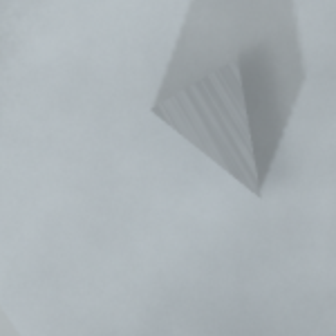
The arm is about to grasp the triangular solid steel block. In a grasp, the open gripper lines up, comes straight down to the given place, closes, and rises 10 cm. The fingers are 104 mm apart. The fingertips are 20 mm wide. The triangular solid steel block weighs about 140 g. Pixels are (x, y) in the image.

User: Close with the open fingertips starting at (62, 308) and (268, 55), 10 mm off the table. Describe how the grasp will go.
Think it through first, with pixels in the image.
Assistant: Way in: clear.
The fingers overlap it by 18 mm from their tips.
Width at the pads: 30 mm
Once gripped, the pads press on it about 10° from head-on.
Weight: about 140 g
Center of mass: (215, 121), 4 mm horizontally from the middle of where it's gripped
The pads can hold that.
Answer: It's held firmly, and lifts cleanly.
